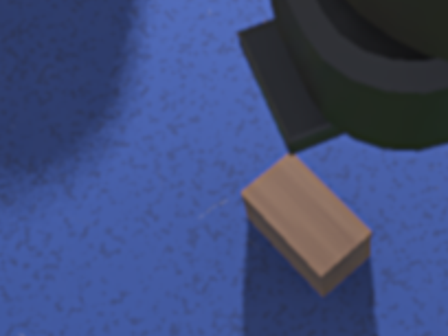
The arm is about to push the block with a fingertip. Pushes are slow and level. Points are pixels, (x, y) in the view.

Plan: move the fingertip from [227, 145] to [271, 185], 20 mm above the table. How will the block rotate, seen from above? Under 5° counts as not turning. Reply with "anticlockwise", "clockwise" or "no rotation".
no rotation
